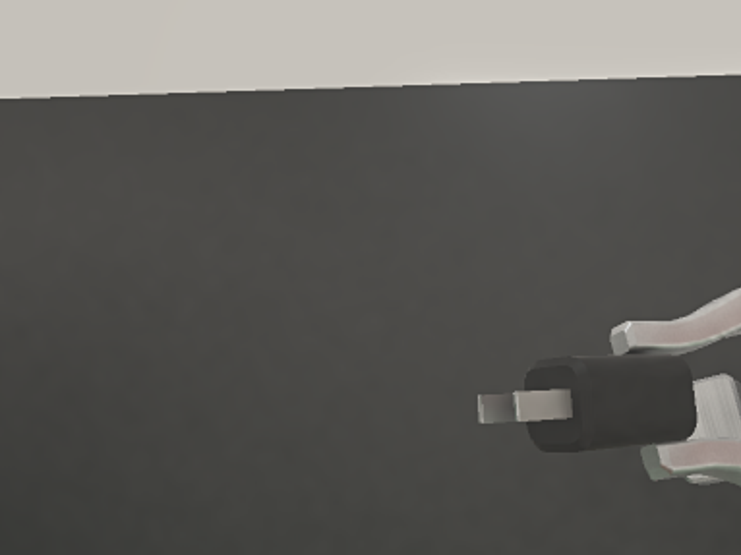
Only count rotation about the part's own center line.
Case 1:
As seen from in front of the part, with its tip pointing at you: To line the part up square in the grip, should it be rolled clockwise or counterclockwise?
counterclockwise
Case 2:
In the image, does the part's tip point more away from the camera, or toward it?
toward
